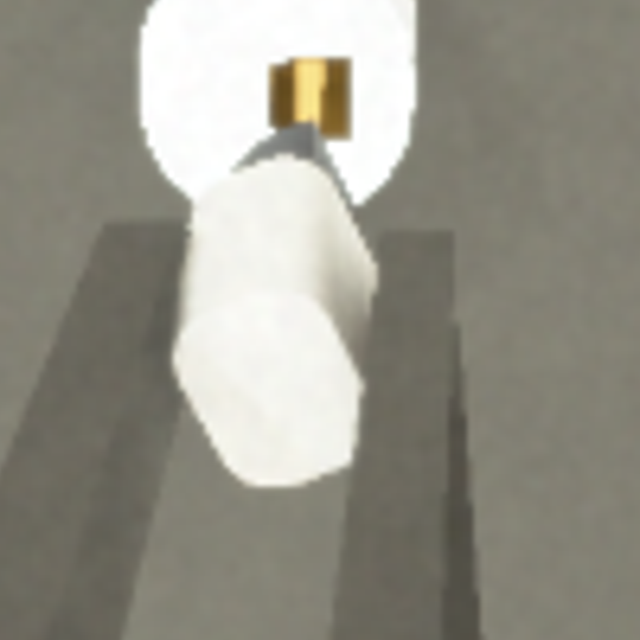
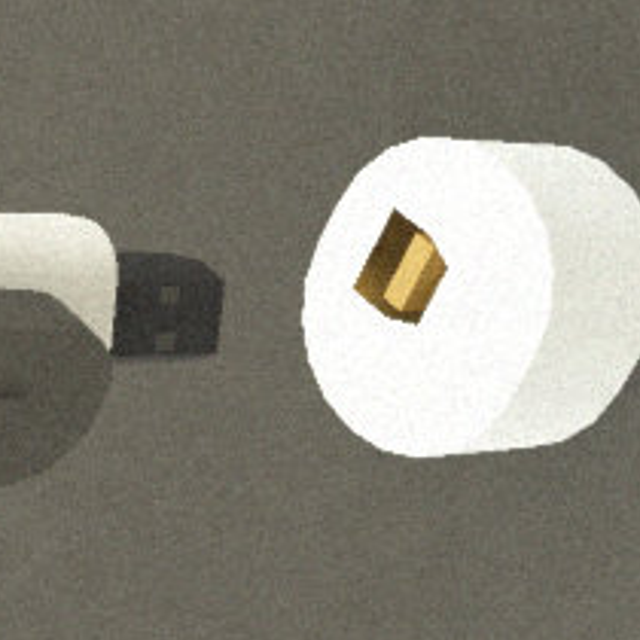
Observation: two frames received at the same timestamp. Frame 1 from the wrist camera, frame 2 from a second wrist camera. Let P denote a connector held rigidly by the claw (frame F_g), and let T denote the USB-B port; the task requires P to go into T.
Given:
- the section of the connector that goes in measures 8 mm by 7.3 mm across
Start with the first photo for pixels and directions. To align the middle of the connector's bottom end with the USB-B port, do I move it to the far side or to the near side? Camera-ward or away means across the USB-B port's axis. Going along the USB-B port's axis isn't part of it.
Far side

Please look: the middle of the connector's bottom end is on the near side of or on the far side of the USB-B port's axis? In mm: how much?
3.6 mm to the near side

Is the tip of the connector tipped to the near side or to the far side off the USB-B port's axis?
Far side

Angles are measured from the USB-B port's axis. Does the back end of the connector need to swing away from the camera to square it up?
Yes

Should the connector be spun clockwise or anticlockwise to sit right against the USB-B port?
clockwise

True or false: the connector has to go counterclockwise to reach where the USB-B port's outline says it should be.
False.

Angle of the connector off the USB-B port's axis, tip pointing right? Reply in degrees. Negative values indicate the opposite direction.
-2.6

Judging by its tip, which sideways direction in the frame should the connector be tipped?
Right
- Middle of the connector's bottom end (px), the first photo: (291, 177)
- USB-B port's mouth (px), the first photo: (308, 97)
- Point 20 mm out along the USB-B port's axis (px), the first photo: (289, 202)
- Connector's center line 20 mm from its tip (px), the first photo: (282, 303)
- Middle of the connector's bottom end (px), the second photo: (191, 309)
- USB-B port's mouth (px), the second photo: (402, 272)
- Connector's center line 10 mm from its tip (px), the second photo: (92, 311)
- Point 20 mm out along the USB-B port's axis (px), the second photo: (236, 273)
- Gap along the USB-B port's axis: 22.7 mm
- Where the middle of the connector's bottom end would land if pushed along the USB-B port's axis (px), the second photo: (381, 305)
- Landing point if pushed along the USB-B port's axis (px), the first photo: (312, 60)
